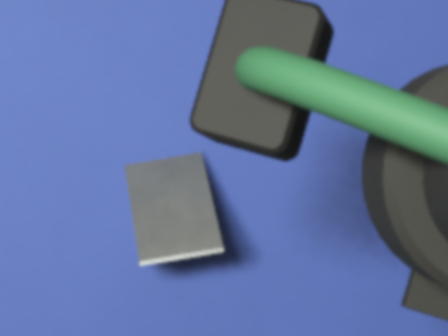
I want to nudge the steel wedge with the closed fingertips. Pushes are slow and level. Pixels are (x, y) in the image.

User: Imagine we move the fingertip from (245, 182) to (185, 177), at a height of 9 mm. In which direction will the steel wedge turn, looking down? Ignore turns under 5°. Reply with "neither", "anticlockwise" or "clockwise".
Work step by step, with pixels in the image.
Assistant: In the image, it goes mostly left.
The center of mass is at (173, 219).
The push's line passes above the center of mass.
Pushing left, above the center of mass, turns it counterclockwise.
Answer: anticlockwise
